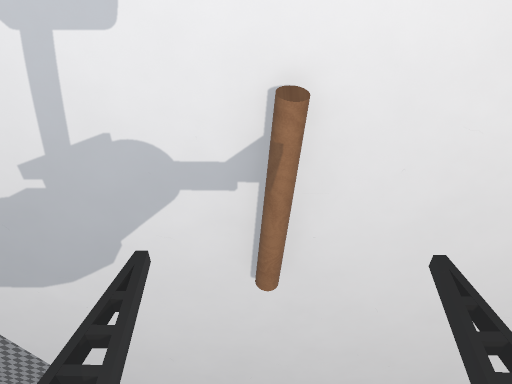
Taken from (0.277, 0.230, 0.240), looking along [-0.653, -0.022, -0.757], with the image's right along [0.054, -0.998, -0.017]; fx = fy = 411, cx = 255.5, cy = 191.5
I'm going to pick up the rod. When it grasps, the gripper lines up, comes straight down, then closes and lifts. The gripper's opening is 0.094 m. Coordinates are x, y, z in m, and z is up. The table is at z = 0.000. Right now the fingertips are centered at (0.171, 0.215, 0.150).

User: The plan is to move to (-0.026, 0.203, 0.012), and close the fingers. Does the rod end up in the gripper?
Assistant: Yes.

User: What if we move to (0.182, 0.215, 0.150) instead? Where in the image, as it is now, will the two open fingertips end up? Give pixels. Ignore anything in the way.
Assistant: (145, 233) and (442, 237)

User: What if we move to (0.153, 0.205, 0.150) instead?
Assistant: (180, 289) and (439, 293)
